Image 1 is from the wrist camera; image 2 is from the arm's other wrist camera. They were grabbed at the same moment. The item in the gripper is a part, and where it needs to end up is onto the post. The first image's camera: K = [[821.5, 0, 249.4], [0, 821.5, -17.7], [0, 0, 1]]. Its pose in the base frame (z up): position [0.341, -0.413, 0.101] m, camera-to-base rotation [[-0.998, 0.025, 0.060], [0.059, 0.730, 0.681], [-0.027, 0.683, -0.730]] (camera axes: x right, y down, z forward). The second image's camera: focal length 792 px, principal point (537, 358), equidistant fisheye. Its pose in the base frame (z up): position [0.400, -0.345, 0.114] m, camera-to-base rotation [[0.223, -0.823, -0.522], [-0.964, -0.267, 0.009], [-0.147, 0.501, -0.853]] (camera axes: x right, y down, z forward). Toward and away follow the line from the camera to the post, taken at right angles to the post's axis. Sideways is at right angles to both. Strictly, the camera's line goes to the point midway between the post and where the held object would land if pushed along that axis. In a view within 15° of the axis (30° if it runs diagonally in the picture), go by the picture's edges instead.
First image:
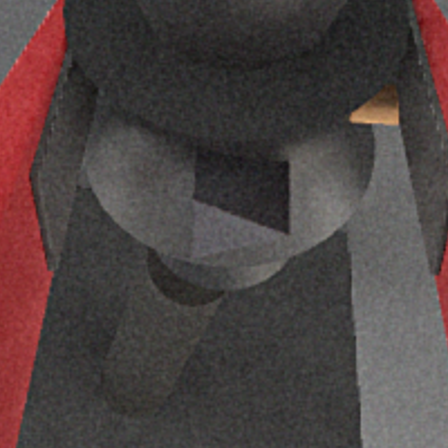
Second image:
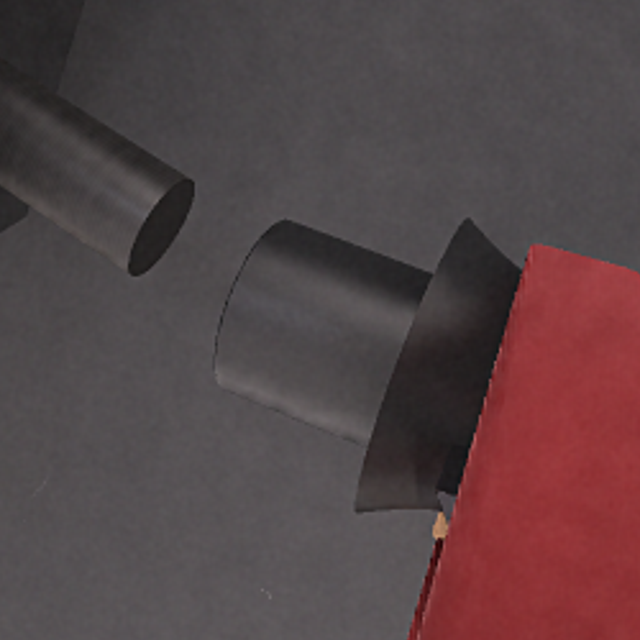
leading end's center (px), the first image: (224, 219)
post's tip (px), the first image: (190, 263)
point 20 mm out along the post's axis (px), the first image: (223, 193)
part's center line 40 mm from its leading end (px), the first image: (236, 16)
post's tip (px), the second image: (162, 228)
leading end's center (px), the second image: (255, 304)
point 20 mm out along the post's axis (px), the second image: (299, 315)
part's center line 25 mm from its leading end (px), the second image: (454, 381)
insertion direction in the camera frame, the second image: [-0.84, -0.52, -0.16]
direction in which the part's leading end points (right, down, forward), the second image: [-0.93, -0.36, -0.05]
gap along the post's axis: 0.0148 m
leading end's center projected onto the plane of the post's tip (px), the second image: (155, 240)
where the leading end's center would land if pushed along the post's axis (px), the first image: (200, 268)
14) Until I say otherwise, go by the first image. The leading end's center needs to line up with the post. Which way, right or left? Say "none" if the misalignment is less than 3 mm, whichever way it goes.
none
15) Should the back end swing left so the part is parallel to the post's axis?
no
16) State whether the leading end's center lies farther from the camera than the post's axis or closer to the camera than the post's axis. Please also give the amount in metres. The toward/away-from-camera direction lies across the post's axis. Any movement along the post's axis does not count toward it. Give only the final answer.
closer, 0.0001 m
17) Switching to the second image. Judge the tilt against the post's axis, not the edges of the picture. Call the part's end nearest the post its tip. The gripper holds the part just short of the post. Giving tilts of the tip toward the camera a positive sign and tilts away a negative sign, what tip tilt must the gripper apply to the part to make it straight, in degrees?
+7°
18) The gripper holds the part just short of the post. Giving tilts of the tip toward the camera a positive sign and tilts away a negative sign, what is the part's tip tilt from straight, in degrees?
-7°
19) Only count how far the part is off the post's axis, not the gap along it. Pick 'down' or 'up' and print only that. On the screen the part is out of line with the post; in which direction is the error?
down
